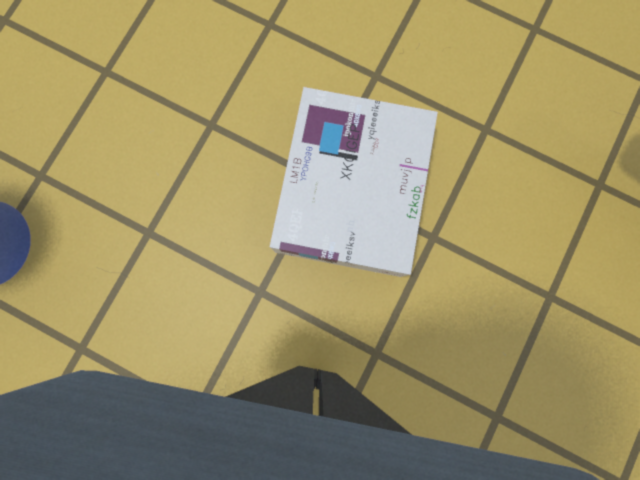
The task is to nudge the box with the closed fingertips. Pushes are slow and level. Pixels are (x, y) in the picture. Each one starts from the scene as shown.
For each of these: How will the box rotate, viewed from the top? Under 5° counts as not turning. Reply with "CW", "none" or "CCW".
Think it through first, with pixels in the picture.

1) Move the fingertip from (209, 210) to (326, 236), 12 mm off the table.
Center of mass: (353, 184)
Looking along the push, its line passes 25 mm right of the center of mass.
Pushing on the right turns it counterclockwise.
Answer: CCW

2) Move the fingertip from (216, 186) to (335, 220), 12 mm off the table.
Center of mass: (353, 184)
Looking along the push, its line passes 18 mm right of the center of mass.
Pushing on the right turns it counterclockwise.
Answer: CCW

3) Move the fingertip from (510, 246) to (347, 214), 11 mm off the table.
Center of mass: (353, 184)
Looking along the push, its line passes 14 mm left of the center of mass.
Pushing on the left turns it clockwise.
Answer: CW
